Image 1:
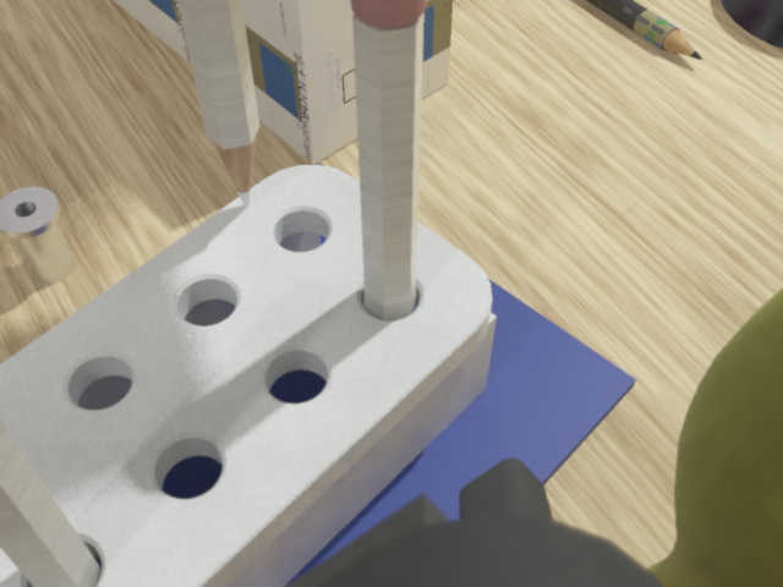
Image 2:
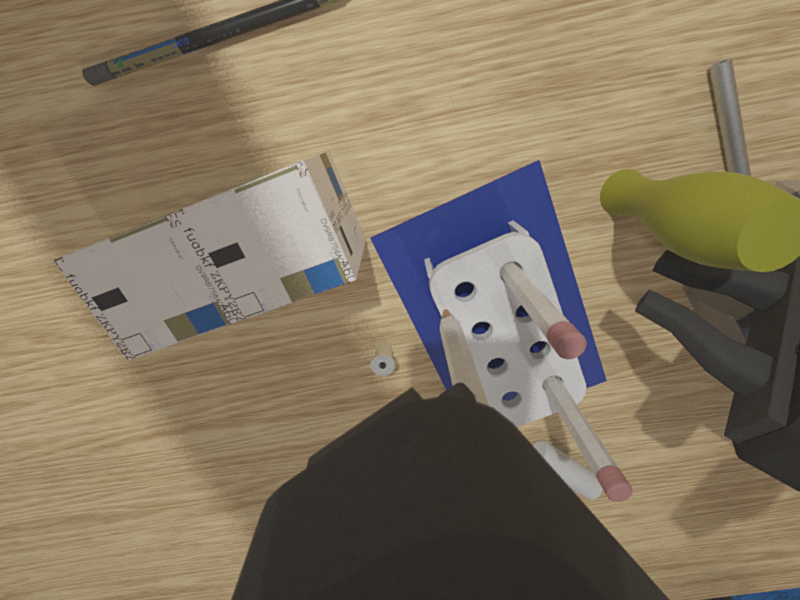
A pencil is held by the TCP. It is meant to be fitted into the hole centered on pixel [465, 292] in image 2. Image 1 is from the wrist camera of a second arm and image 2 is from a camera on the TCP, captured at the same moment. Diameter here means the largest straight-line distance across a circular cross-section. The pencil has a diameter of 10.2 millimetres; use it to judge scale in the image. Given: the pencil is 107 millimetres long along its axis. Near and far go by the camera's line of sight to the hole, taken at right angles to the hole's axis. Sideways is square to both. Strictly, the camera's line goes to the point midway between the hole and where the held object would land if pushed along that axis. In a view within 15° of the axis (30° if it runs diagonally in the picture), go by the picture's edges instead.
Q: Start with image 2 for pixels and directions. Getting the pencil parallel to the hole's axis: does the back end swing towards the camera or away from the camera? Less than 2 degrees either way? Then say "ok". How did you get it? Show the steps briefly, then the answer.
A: If it were straight, the pencil would be seen about 25° from end-on
It's seen about 25° from end-on
Its back end leans 25 - 25 = 0°
=> ok

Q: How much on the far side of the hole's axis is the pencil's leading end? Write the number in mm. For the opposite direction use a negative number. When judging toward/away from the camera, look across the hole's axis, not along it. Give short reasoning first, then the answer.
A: Image 2: leading end at (444, 307), hole at (465, 292)
Image 1: leading end at (246, 205), hole at (301, 228)
Let g be the gap along the axis, d the offset away from image 2's camera, and s the offset to the right in image 2
s ≈ -12.6 mm
In image 2 it looks 3.0 mm out along the axis: 0.41 g + 0.91 d + 0.07 s = 3.0
In image 1 it looks 6.1 mm out along the axis: 0.67 g - 0.42 d - 0.61 s = 6.1
Solving: g = 0.2 mm, d = 4.2 mm
=> 4.2
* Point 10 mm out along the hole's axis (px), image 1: (297, 194)
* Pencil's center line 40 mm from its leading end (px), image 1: (217, 43)
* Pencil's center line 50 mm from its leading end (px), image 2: (459, 358)
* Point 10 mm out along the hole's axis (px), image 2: (469, 300)
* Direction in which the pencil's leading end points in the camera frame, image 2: [-0.02, -0.39, 0.92]
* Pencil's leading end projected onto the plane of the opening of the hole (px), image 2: (444, 307)
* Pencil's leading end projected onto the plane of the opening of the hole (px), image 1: (246, 205)
